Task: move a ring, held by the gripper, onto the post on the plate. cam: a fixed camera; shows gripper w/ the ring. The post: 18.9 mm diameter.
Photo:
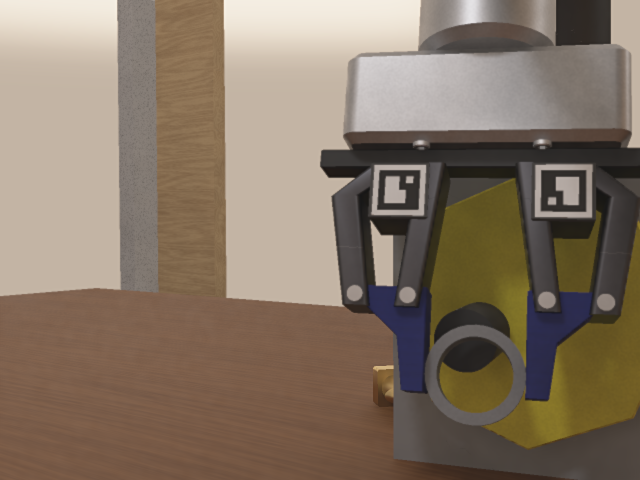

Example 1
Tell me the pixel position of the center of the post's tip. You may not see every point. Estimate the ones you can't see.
(464, 340)
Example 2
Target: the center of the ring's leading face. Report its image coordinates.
(476, 376)
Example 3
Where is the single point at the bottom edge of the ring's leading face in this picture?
(475, 425)
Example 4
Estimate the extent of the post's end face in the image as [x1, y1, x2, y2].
[434, 309, 496, 372]
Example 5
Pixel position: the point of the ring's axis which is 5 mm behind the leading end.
(475, 375)
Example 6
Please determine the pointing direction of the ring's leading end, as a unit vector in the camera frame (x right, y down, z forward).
[0.23, 0.23, 0.95]
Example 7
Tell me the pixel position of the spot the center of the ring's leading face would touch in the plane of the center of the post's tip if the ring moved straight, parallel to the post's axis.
(480, 373)
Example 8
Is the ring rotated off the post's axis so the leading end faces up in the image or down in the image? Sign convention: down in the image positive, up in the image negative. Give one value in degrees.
15
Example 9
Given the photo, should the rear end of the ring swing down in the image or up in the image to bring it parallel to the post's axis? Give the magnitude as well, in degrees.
15 degrees down
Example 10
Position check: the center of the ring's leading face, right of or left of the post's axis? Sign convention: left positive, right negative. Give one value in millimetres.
-4.8
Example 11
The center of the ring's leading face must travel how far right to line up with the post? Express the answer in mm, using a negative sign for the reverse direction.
-4.8
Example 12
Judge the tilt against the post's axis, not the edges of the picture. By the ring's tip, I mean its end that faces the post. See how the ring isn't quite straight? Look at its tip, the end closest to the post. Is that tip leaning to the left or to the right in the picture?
Left
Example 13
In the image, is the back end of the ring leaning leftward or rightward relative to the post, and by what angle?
Rightward, 9°
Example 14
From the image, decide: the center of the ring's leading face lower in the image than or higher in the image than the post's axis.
Lower
